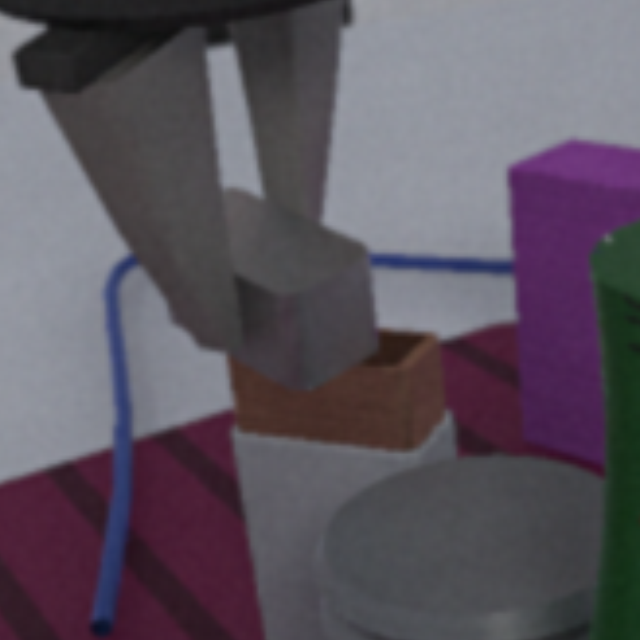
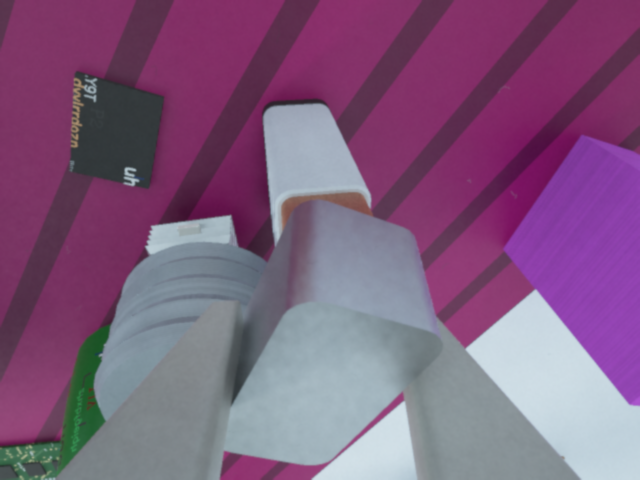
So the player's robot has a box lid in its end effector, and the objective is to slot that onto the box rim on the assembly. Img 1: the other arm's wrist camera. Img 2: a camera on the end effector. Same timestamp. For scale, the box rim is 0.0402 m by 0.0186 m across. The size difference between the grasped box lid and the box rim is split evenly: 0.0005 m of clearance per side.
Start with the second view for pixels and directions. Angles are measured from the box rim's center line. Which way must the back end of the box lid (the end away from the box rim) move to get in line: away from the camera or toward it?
Toward it
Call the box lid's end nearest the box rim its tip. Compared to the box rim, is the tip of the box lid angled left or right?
Right.
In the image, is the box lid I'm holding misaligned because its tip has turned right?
Yes
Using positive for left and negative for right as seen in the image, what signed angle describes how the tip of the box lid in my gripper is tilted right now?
-9°
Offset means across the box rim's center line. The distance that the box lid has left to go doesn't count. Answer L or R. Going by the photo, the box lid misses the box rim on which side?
L
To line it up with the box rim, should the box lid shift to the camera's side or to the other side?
the other side
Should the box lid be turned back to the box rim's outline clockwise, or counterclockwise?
counterclockwise
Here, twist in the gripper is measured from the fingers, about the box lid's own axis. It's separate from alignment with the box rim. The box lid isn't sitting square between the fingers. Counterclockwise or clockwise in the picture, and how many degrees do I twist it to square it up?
Counterclockwise, 23°
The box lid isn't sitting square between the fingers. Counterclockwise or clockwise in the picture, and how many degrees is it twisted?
Clockwise, 23°
